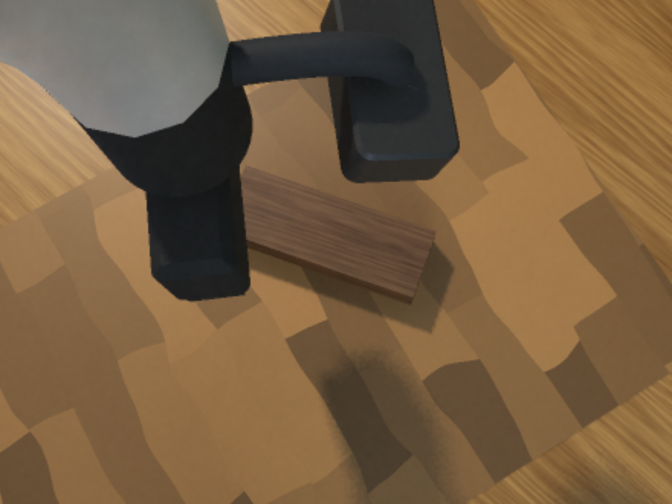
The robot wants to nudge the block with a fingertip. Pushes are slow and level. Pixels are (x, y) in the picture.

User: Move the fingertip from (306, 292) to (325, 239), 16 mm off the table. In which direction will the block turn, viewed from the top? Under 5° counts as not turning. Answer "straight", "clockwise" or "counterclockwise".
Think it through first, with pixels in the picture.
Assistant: In the picture, it goes mostly up.
The center of mass is at (328, 235).
The push's line passes through the center of mass.
Pushing up, through the center of mass, slides it with almost no turn.
Answer: straight
